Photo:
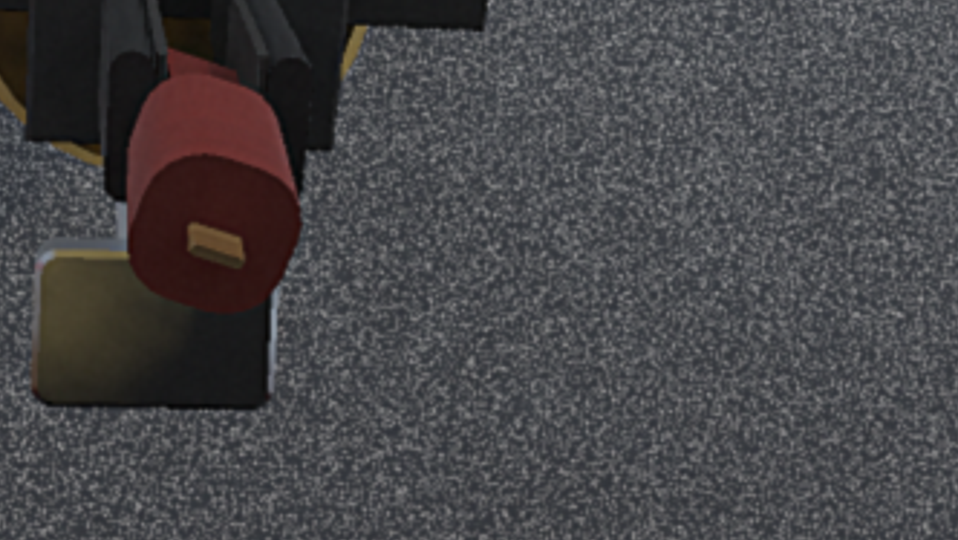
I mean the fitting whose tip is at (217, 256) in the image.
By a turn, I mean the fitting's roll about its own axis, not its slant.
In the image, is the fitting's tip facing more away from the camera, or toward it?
toward
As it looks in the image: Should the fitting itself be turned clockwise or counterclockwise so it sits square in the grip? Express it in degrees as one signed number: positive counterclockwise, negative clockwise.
+16.4
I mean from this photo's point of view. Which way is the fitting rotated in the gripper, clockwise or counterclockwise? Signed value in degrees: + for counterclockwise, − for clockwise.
-16.4
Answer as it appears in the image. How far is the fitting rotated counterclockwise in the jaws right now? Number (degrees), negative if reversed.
-16.4
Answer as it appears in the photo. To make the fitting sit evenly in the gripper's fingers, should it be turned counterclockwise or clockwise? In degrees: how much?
counterclockwise, 16.4°
